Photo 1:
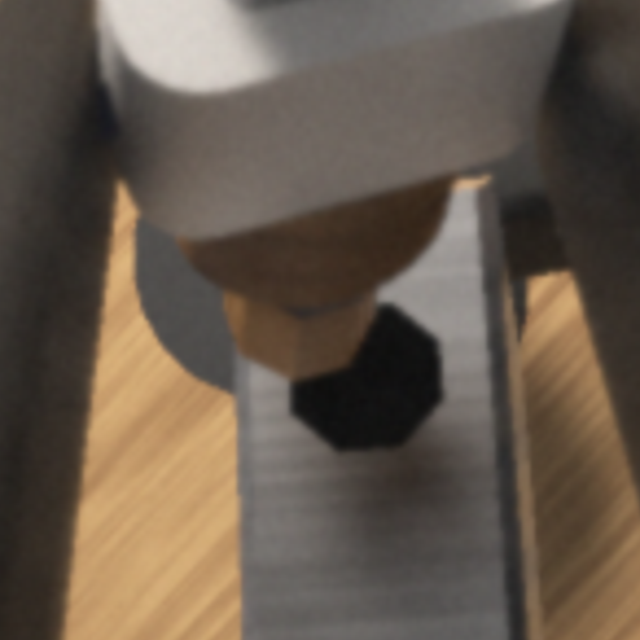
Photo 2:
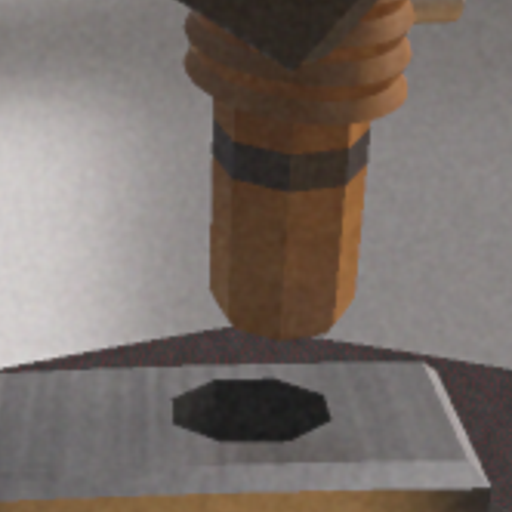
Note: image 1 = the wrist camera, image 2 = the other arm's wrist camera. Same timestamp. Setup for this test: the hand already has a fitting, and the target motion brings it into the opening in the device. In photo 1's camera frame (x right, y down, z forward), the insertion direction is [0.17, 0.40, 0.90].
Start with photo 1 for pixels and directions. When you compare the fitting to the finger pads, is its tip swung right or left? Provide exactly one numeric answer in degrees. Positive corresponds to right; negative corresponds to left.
-3.4

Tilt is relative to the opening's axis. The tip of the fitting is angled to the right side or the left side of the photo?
It is angled to the left side.

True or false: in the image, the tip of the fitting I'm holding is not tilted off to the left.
False

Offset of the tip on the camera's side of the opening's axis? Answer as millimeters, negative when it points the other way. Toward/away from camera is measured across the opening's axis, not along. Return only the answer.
-3.5

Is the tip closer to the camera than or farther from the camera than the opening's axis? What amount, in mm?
farther, 3.5 mm

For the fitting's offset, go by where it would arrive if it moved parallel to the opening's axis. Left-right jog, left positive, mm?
-2.9 mm

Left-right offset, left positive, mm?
2.9 mm

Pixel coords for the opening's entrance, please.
[365, 376]

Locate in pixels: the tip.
[297, 318]

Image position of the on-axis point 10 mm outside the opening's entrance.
[347, 326]

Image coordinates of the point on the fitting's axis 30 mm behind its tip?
[324, 104]

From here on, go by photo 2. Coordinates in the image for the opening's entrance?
[250, 409]

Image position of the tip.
[281, 307]

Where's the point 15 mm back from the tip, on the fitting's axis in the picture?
[292, 114]

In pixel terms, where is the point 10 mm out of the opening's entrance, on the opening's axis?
[250, 274]

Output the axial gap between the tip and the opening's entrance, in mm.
6.2 mm

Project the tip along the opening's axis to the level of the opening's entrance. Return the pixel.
[280, 386]

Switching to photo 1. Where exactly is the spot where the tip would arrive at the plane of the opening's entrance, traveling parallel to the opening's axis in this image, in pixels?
[310, 349]

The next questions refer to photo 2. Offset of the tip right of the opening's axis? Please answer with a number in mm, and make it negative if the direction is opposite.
2.1

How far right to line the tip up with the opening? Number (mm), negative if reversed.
-2.1

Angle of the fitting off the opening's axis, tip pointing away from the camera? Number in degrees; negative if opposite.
11.6
